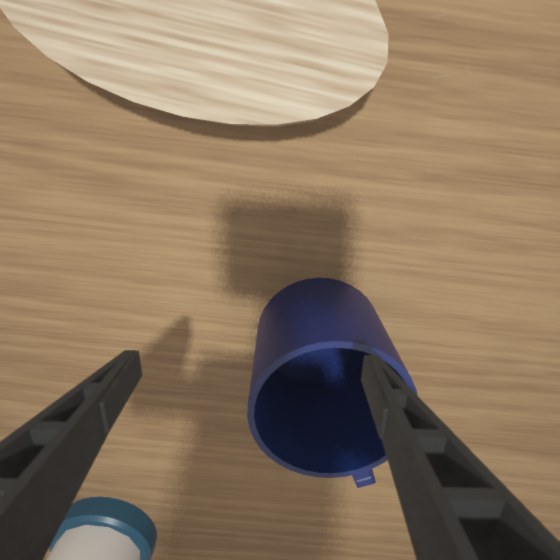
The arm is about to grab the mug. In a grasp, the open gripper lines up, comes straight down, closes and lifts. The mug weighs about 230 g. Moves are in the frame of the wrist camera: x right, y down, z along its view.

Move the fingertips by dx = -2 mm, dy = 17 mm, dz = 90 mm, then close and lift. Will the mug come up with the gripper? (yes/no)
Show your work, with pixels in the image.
Open fingertips: (191, 357) and (326, 360)
Their height above the table: 33 mm
Way in: clear.
The fingers overlap it by 49 mm from their tips.
Width at the pads: 3 mm
Once gripped, the pads press on it head-on.
Weight: about 230 g
Center of mass: (325, 368), 44 mm horizontally from the middle of where it's gripped
The pads can hold that.
Answer: yes
